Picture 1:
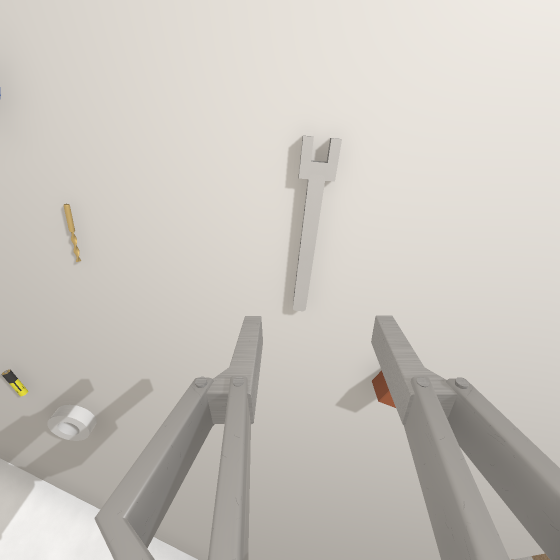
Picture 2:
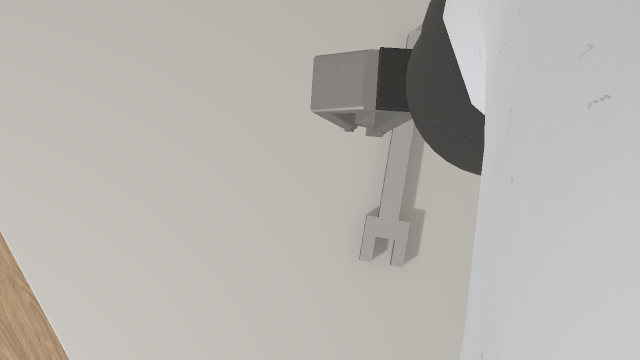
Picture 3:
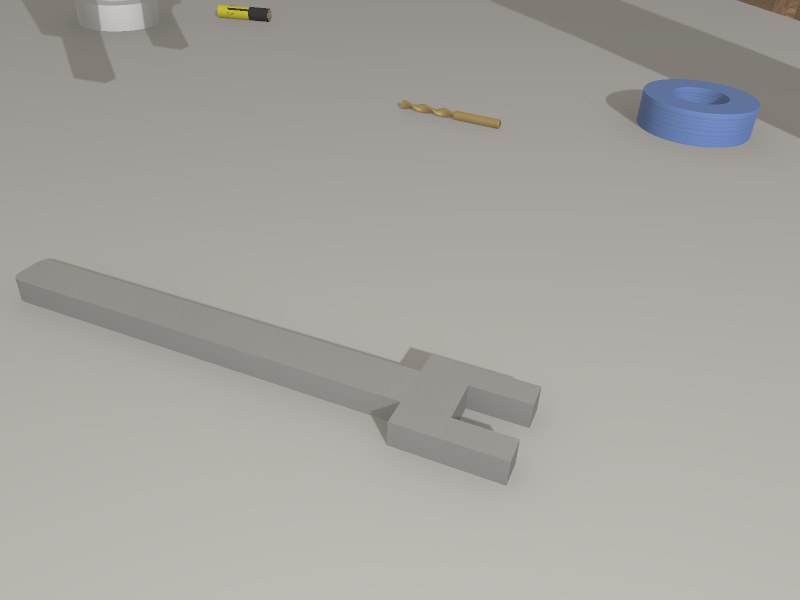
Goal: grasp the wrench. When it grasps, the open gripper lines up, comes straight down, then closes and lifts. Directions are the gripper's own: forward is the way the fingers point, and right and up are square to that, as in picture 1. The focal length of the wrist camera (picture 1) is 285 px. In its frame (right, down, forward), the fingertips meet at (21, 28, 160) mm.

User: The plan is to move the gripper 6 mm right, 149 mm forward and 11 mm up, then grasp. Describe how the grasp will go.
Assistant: It's held firmly, and lifts cleanly.

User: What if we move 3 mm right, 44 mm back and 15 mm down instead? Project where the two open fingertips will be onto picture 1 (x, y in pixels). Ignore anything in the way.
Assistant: (262, 416) and (400, 417)

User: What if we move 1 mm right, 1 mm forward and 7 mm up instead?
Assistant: (264, 319) and (377, 319)
